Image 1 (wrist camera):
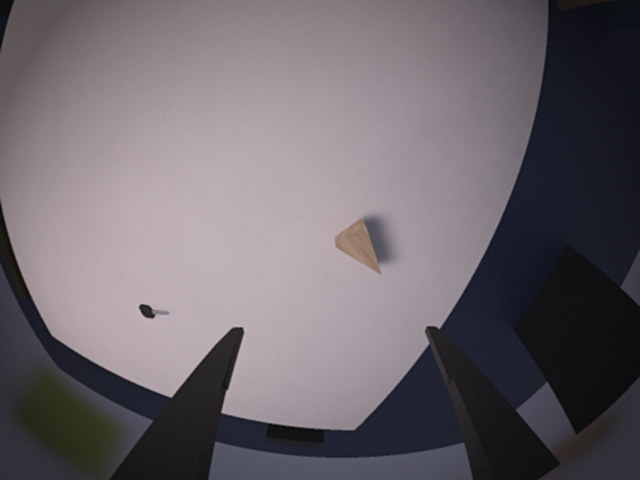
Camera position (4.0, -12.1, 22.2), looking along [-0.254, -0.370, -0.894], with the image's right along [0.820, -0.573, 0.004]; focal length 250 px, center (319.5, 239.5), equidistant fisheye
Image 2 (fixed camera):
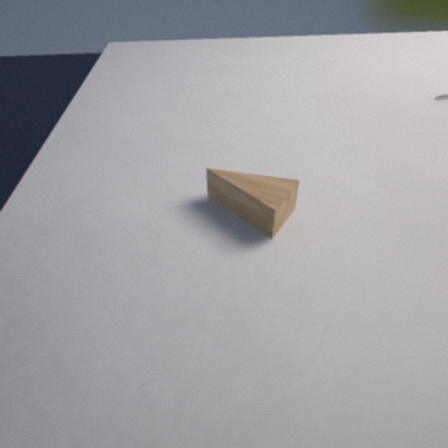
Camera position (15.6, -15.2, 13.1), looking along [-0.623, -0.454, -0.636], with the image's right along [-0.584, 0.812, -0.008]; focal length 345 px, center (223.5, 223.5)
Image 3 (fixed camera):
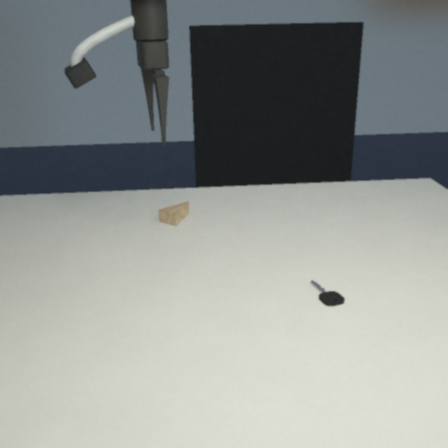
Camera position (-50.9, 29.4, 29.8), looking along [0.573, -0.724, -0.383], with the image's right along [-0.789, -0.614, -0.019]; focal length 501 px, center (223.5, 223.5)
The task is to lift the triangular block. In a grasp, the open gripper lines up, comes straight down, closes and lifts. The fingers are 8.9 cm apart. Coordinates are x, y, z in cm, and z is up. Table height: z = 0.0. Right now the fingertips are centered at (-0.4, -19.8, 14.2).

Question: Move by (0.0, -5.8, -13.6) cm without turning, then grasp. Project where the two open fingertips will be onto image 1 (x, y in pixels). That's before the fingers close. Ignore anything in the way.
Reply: (316, 263) and (400, 264)

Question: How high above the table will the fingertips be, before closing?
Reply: 0.6 cm

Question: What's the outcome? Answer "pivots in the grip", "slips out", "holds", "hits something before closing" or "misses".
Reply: holds
